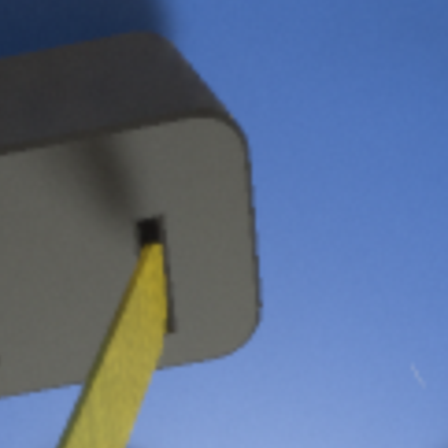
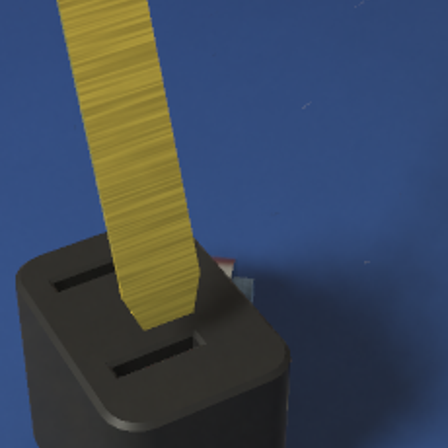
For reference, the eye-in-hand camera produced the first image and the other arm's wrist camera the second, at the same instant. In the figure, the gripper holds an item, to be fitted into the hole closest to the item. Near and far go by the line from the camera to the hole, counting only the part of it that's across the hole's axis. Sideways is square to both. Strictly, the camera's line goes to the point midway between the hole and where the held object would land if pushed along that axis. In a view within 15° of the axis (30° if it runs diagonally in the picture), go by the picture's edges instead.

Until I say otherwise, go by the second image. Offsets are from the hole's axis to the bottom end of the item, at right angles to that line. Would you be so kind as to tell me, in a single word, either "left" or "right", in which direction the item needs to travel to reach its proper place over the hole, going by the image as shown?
left
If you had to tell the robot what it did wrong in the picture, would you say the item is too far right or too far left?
I'd say it's too far right.
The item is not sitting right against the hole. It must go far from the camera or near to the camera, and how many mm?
Near to the camera, by 1 mm.
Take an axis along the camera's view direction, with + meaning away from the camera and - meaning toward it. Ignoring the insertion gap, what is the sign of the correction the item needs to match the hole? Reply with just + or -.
-
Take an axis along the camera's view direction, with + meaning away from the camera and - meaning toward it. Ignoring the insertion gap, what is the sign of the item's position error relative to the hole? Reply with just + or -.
+
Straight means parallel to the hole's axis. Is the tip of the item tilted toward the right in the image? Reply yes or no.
yes
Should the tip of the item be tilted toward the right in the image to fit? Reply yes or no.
no
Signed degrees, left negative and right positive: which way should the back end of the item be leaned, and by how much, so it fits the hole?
+9°
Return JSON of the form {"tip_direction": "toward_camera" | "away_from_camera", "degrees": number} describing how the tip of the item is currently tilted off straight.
{"tip_direction": "toward_camera", "degrees": 18}
